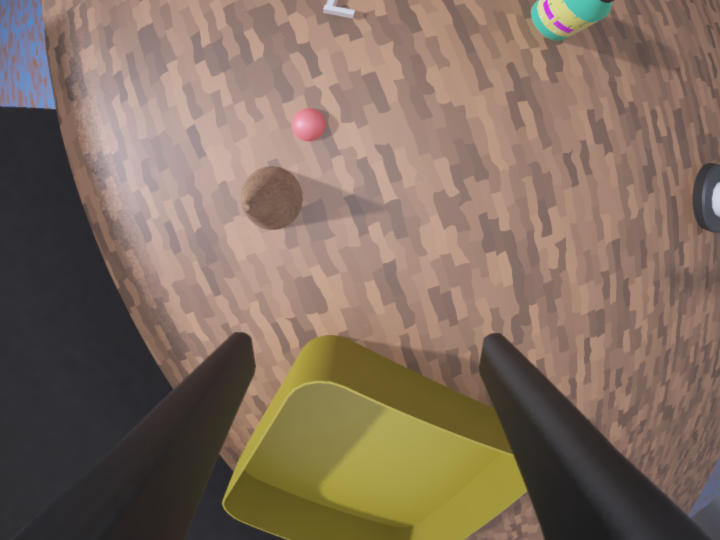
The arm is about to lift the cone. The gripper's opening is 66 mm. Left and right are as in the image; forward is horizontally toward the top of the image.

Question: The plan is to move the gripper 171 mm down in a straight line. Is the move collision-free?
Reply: Yes
